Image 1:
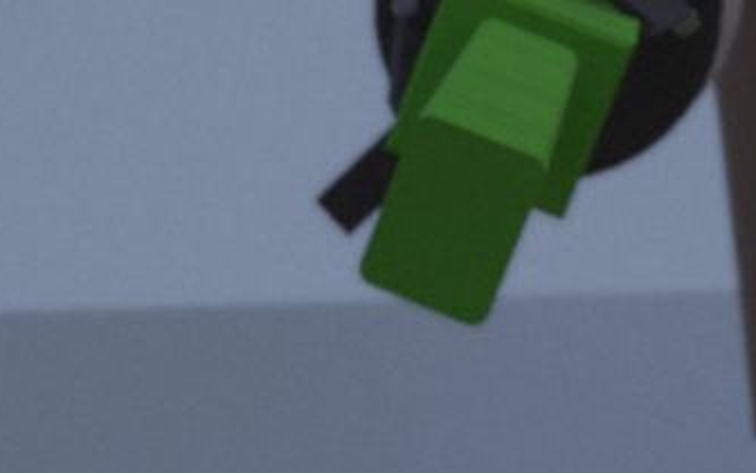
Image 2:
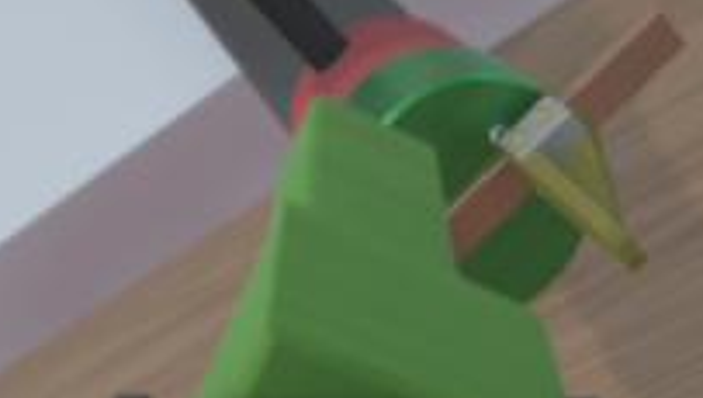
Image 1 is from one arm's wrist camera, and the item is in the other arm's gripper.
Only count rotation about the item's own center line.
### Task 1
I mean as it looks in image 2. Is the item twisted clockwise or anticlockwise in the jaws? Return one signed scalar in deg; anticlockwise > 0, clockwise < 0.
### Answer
-24.3
